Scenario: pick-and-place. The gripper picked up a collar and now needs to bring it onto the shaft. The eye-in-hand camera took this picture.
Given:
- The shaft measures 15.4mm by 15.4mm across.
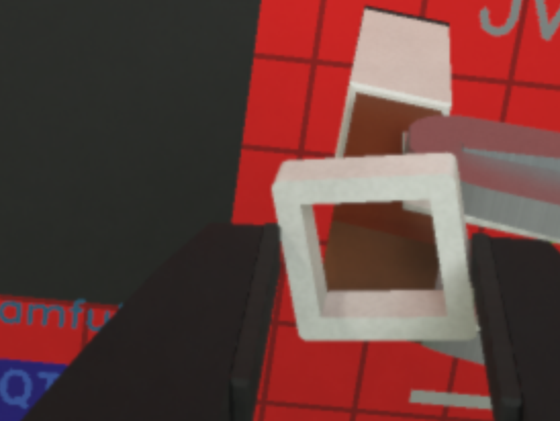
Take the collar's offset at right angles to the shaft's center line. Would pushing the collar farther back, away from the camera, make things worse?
No
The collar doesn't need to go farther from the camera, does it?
Yes, it does.
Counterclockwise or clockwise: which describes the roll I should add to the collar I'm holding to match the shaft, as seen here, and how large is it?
Clockwise, 19°.
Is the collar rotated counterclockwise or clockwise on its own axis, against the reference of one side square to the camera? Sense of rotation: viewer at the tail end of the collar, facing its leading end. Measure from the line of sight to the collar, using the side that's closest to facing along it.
counterclockwise
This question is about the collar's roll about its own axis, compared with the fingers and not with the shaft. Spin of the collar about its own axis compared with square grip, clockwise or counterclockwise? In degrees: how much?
9° counterclockwise
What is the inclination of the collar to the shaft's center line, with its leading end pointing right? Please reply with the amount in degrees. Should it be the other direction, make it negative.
+3
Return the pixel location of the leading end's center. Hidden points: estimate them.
(378, 235)
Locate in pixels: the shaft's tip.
(377, 282)
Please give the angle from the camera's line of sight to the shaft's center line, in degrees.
32
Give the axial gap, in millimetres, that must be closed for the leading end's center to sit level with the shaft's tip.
6.7 mm
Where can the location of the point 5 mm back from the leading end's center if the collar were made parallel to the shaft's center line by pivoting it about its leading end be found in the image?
(376, 256)
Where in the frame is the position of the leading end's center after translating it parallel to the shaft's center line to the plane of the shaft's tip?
(381, 209)
